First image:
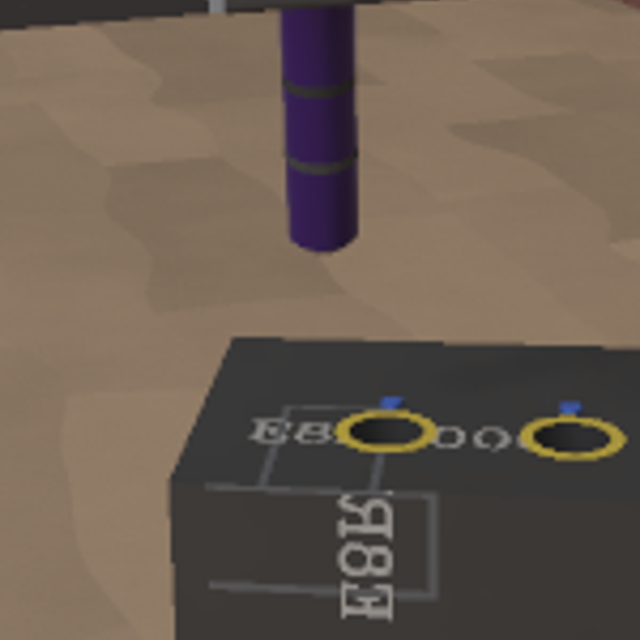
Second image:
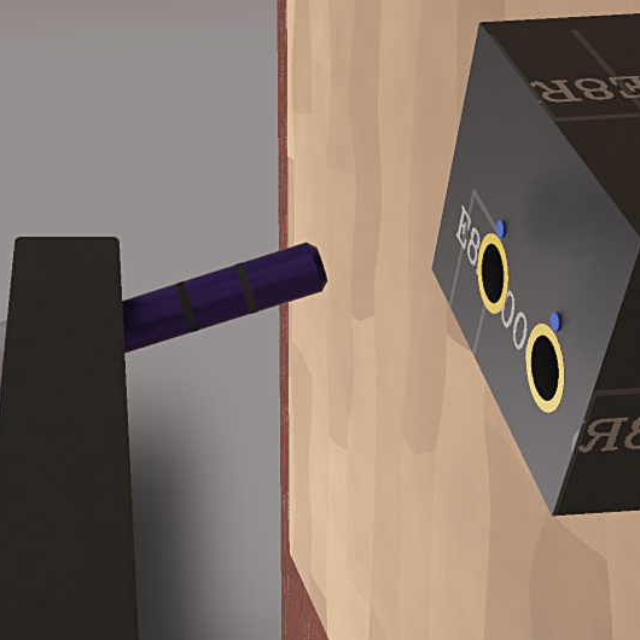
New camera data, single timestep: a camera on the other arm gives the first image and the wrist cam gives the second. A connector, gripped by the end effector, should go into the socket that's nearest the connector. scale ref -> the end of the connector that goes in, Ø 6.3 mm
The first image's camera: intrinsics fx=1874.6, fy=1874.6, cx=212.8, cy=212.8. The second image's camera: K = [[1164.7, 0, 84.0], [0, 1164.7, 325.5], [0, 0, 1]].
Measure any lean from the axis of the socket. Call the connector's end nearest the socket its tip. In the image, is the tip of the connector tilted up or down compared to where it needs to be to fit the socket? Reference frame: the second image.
up
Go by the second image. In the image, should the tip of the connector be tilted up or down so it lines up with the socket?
down
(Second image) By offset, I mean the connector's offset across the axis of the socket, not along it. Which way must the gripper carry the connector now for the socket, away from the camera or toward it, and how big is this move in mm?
Toward the camera, 4.9 mm.
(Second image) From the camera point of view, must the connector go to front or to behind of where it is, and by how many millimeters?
To front, 4.9 mm
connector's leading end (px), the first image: (323, 239)
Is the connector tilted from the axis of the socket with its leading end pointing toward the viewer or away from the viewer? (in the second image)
toward
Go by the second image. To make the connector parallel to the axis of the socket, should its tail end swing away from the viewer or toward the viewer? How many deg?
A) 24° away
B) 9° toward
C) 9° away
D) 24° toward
B
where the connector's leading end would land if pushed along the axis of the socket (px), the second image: (476, 255)
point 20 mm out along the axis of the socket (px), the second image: (323, 283)
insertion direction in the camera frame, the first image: [0.04, 0.96, 0.29]
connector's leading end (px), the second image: (321, 264)
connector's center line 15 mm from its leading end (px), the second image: (203, 301)
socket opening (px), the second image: (492, 273)
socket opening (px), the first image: (386, 431)
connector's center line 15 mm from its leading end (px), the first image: (319, 94)
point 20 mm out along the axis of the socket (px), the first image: (384, 225)
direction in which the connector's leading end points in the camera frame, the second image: [0.94, -0.30, -0.14]
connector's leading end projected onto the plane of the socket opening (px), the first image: (327, 434)
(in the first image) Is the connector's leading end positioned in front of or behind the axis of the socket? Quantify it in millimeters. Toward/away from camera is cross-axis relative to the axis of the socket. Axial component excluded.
0.6 mm in front
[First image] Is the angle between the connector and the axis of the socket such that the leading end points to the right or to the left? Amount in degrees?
0°
